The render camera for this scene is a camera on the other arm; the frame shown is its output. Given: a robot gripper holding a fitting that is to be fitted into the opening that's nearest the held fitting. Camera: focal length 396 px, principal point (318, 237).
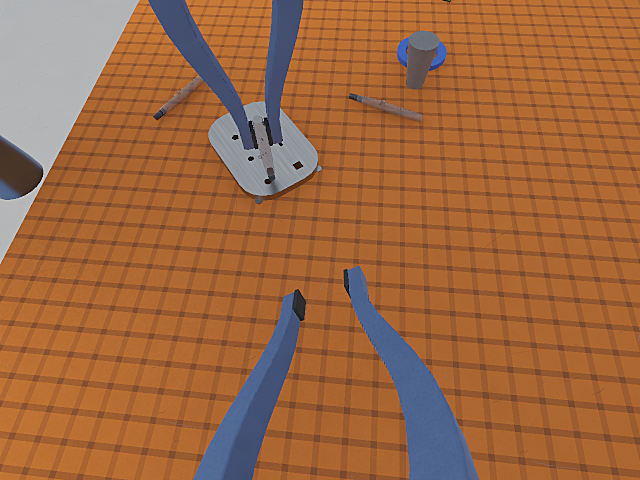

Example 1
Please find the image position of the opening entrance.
(267, 181)
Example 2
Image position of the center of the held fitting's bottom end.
(272, 178)
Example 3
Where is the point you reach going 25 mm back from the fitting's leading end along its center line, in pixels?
(266, 155)
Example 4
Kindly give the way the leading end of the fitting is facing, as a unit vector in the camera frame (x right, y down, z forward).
[0.03, 0.40, 0.91]
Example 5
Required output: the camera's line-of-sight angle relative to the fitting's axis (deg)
33
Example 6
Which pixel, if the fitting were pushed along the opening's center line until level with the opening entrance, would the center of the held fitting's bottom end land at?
(272, 180)
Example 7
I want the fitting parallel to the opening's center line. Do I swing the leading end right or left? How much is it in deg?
1° left
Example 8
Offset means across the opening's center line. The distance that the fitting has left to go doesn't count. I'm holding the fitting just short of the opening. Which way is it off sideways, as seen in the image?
Right.
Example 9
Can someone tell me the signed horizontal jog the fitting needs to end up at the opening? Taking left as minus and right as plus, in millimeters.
-3 mm
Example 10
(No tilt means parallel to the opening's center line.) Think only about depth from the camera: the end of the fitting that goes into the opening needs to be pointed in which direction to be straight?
Toward the camera
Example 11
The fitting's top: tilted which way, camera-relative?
Toward the camera.
